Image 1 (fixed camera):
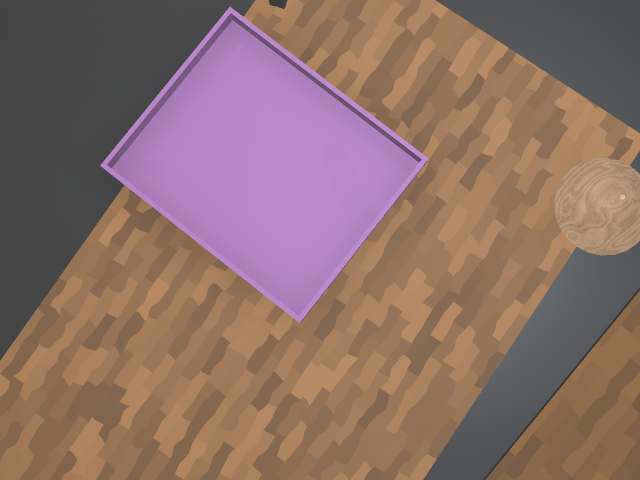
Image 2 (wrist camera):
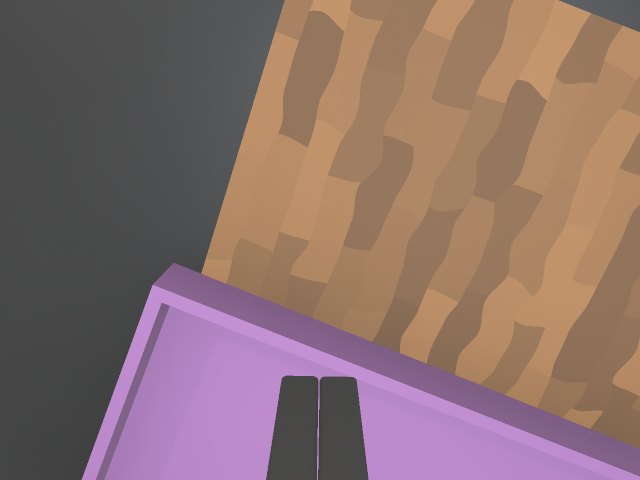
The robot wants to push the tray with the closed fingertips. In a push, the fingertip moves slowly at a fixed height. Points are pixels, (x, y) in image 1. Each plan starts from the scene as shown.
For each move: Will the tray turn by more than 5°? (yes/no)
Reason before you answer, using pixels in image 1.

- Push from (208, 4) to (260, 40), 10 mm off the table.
Center of mass: (265, 165)
Looking along the push, its line passes 84 mm left of the center of mass.
Pushing on the left turns it clockwise.
Answer: yes

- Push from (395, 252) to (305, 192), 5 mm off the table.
Center of mass: (265, 165)
The line of the push goes through the center of mass.
That leaves almost no lever to turn it.
Answer: no

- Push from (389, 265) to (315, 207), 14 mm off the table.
Center of mass: (265, 165)
Looking along the push, its line passes 4 mm left of the center of mass.
That leaves almost no lever to turn it.
Answer: no

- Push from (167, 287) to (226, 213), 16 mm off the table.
Center of mass: (265, 165)
Looking along the push, its line passes 1 mm right of the center of mass.
That leaves almost no lever to turn it.
Answer: no

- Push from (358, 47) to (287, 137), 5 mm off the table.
Center of mass: (265, 165)
Looking along the push, its line passes 1 mm right of the center of mass.
That leaves almost no lever to turn it.
Answer: no
